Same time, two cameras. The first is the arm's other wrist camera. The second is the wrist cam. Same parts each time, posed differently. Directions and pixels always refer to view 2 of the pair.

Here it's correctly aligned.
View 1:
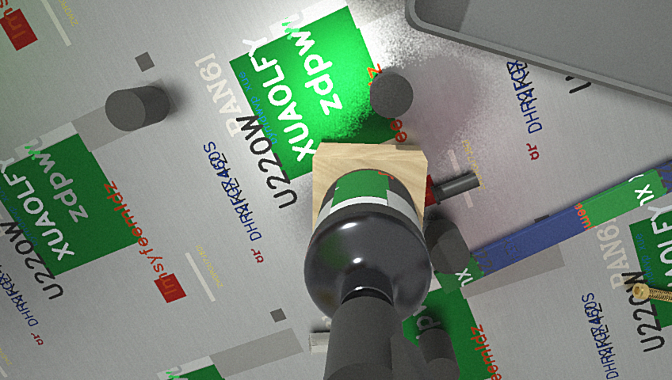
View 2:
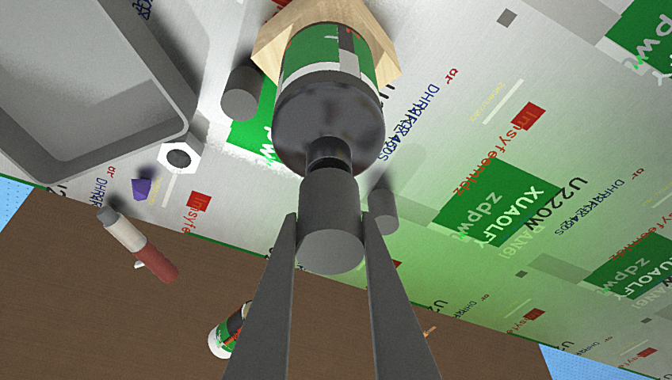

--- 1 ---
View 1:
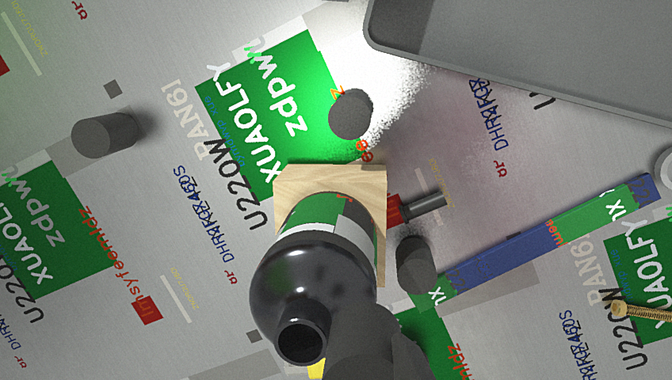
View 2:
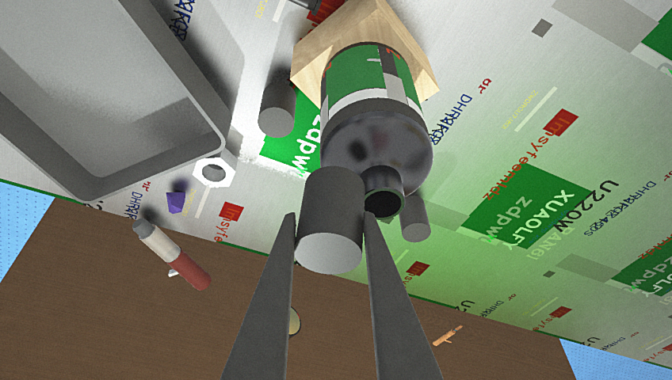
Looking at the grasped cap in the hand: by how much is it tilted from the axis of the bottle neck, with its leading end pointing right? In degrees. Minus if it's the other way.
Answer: +6
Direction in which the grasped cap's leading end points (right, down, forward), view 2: [0.08, -0.71, 0.70]

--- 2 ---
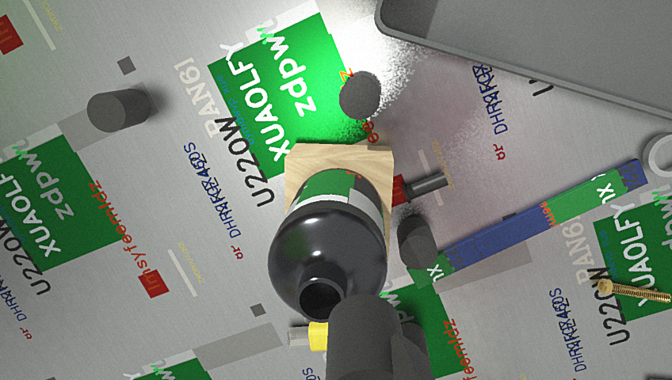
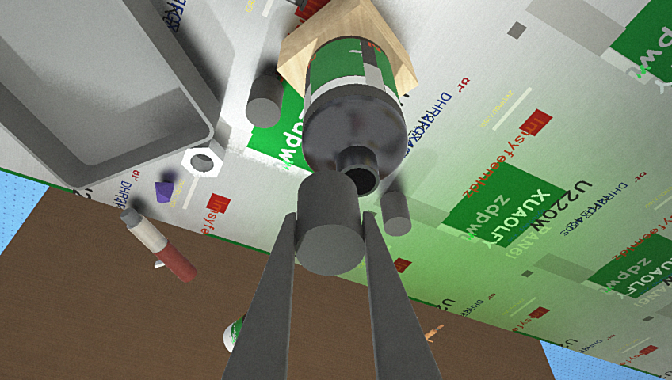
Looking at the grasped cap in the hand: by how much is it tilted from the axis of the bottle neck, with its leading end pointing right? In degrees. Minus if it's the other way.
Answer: -2
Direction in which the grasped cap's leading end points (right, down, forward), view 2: [-0.05, -0.58, 0.81]

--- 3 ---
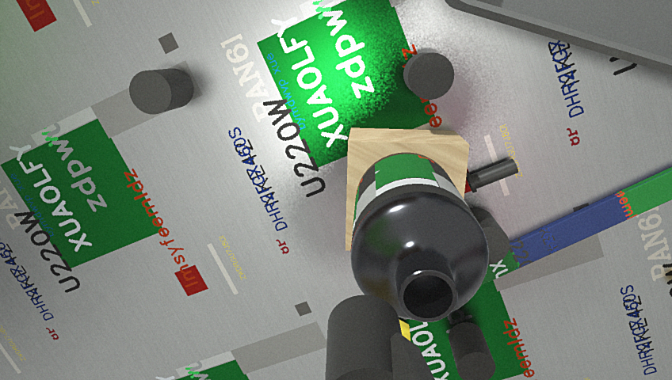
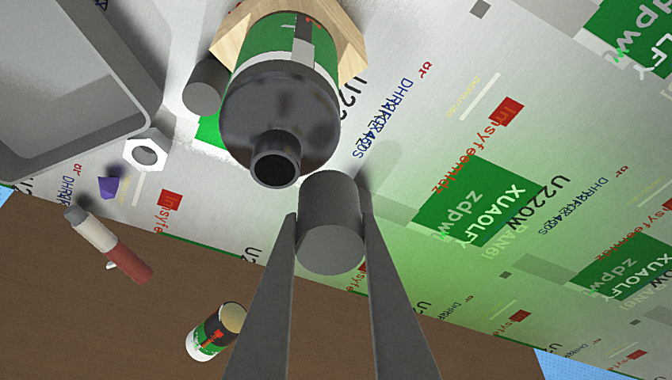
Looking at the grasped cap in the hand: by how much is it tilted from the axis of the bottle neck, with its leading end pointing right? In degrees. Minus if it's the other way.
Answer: 0
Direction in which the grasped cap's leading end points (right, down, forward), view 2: [-0.03, -0.59, 0.80]

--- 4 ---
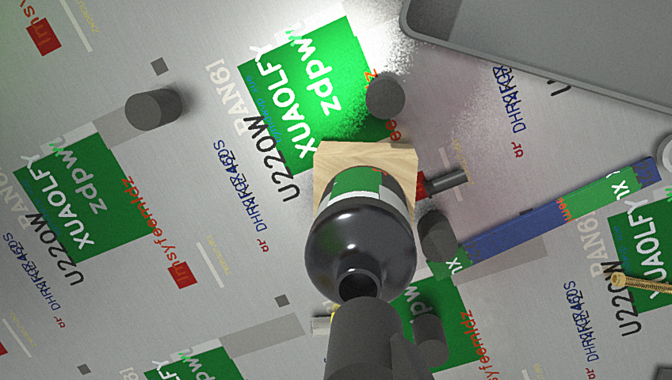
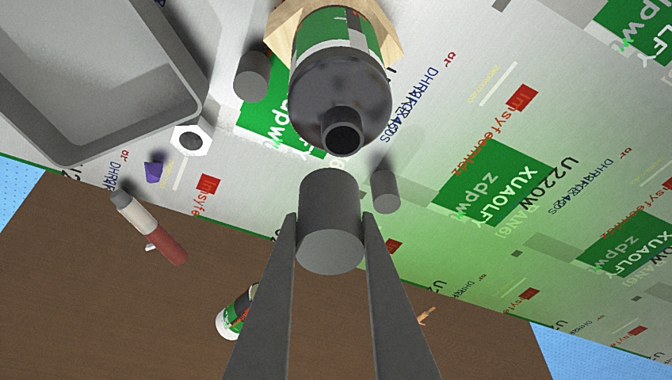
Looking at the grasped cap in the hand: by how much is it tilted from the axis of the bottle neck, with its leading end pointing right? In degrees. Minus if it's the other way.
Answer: +1
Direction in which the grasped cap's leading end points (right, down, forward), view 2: [-0.02, -0.66, 0.75]

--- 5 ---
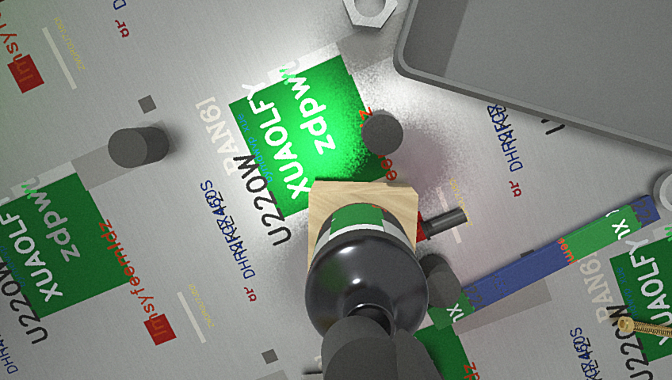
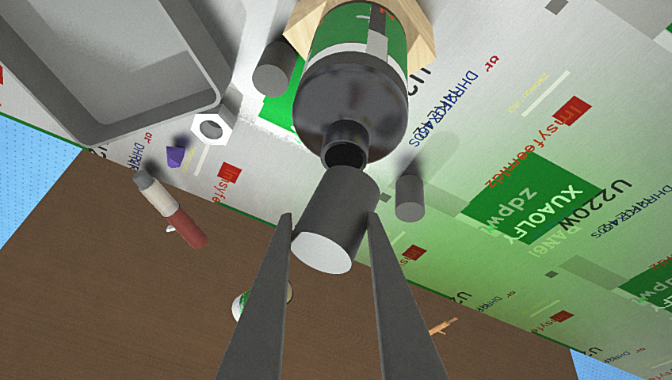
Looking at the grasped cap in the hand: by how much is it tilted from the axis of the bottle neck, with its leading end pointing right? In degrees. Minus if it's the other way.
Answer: +15
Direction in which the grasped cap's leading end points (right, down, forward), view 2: [0.36, -0.72, 0.59]
